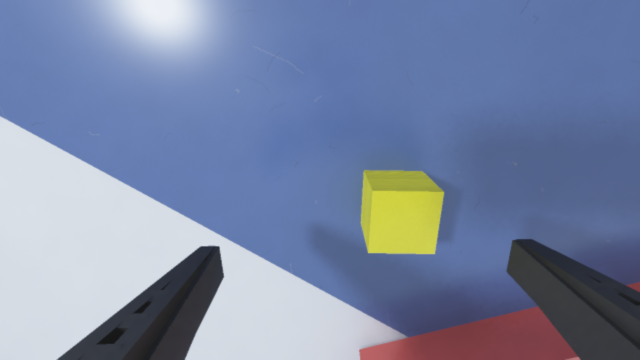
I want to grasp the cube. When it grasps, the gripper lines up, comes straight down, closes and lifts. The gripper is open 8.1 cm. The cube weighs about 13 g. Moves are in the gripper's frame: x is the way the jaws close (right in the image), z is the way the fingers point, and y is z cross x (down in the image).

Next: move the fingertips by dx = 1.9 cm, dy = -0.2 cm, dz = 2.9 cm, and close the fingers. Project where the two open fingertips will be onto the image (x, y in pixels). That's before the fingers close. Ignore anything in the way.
(295, 212) and (516, 207)

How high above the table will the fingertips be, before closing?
1.9 cm

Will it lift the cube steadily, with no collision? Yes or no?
Yes
